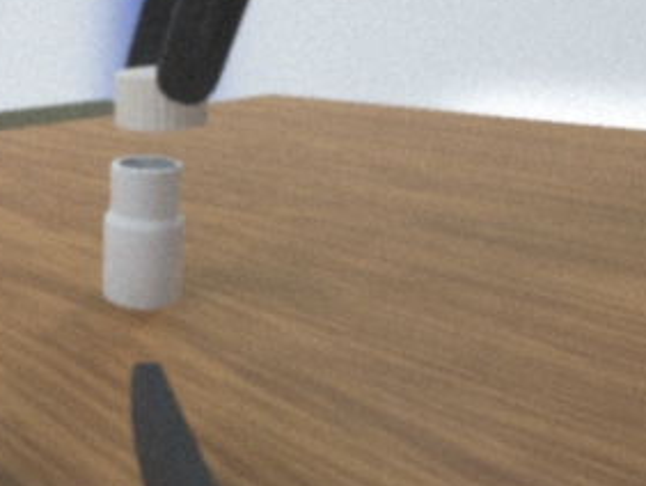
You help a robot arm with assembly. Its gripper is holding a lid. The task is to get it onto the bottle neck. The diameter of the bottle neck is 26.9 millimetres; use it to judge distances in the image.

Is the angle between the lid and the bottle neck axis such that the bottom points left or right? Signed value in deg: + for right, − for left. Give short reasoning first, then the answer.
Bottom at x=161, y=122
10 mm back along its center line: x=161, y=95
If it were straight, that would be at x=162, y=94
The difference has a component of 1.4 px left
At about 2.79 px/mm, that's 1.4 / 2.79 = 0.5 mm
Its top leans asin(0.5 / 10) = 3° that way, so its bottom points right
Answer: 3
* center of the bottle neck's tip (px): x=147, y=163
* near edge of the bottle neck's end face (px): x=146, y=170
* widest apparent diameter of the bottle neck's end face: 68 px
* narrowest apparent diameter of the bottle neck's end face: 15 px
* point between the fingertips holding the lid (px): x=160, y=96
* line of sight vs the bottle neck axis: 77°
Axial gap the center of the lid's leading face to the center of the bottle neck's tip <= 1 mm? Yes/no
no
